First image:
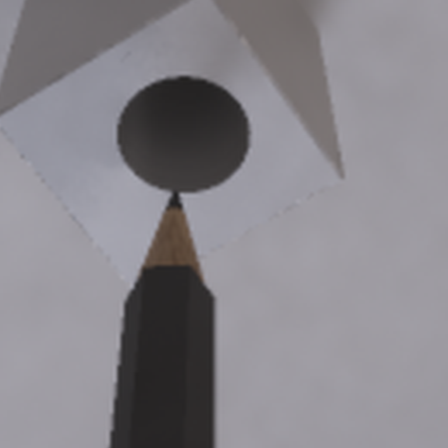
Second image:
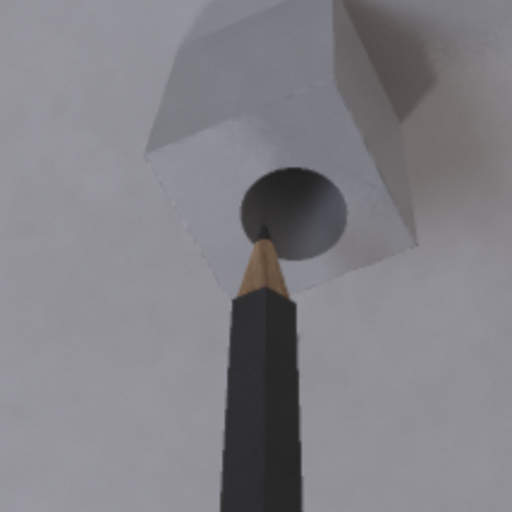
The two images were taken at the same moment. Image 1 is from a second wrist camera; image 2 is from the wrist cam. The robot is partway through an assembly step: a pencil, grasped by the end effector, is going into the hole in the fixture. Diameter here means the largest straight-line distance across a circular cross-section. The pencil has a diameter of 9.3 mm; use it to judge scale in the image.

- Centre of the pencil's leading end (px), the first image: (175, 194)
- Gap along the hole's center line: 6 mm
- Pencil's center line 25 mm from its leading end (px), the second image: (262, 331)
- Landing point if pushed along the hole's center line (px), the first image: (176, 167)
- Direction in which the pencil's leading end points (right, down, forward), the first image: [0.00, -0.36, 0.93]
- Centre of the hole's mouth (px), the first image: (183, 136)
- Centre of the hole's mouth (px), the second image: (293, 215)
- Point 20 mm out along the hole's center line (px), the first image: (181, 227)
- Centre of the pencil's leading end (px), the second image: (264, 227)
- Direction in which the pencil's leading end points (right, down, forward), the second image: [-0.04, -0.40, 0.91]

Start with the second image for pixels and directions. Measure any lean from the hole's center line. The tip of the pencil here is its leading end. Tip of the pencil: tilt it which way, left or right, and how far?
2° to the right

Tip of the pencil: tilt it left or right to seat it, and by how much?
Right by 2°

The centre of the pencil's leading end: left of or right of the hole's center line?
Left

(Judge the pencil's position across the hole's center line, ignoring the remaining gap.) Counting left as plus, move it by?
-4 mm
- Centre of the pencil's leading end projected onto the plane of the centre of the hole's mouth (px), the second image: (266, 205)
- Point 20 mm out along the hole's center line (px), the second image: (290, 290)

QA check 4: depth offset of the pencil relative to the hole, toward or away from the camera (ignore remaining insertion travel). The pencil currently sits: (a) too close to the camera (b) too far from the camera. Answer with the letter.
a

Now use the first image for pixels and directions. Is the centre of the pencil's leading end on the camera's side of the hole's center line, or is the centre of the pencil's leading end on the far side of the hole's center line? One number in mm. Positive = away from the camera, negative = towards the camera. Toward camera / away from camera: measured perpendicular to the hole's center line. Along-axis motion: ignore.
4

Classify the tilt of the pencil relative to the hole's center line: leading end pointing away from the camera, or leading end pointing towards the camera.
Away

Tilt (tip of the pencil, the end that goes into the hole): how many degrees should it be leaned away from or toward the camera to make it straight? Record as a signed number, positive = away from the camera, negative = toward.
-2°
